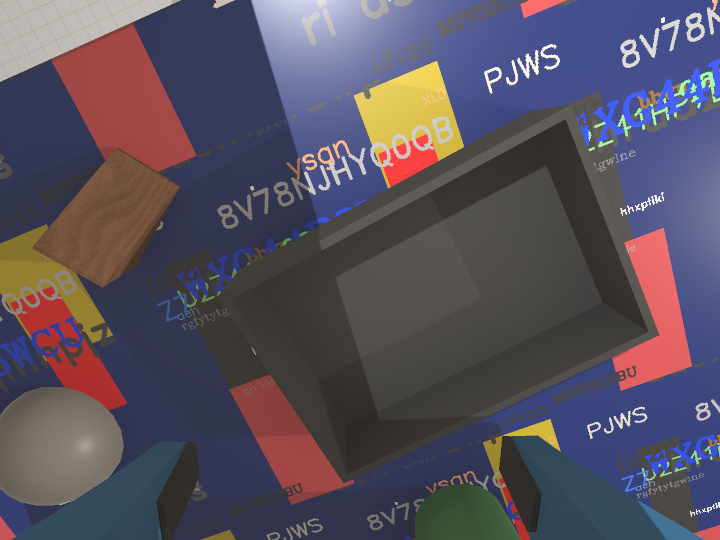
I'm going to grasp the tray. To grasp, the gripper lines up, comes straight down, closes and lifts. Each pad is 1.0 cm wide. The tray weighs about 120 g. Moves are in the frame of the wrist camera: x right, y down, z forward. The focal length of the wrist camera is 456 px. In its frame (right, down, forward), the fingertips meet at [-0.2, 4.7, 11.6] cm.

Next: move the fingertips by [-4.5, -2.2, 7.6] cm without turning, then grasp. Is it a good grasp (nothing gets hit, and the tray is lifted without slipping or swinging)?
No.
